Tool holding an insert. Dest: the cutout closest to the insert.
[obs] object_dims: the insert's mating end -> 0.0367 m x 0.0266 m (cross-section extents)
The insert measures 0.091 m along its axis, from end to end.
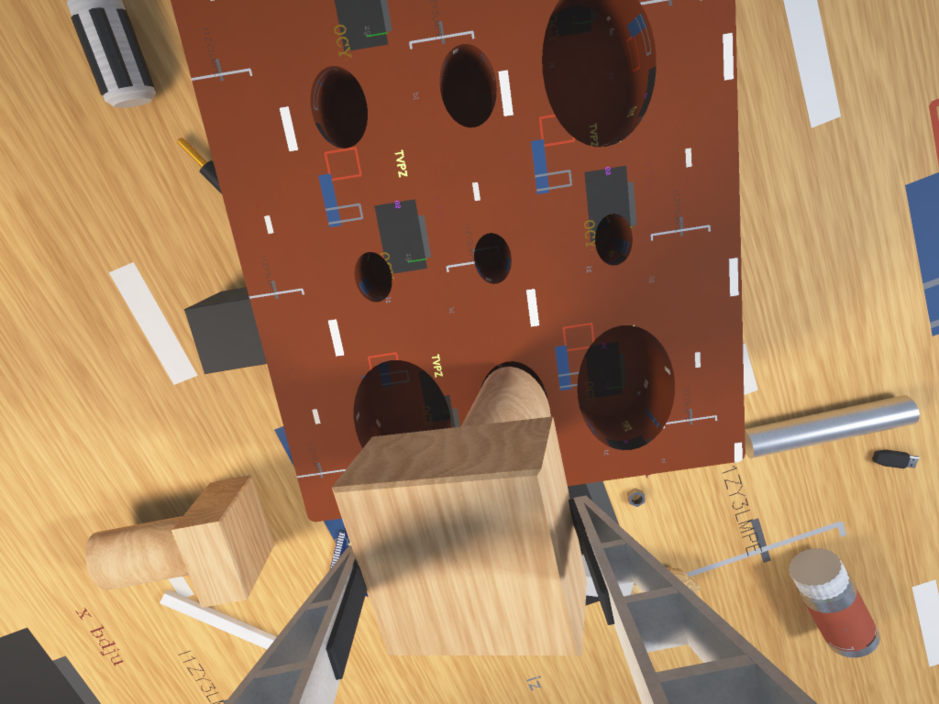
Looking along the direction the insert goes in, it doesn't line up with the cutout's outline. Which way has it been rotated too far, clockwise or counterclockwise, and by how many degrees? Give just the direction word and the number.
counterclockwise 4
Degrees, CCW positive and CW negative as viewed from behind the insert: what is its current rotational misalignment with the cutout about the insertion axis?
4°
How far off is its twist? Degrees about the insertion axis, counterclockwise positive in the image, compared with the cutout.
+4
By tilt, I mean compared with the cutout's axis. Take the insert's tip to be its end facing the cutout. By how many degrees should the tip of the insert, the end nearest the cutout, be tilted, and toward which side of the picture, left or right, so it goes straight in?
14° to the left
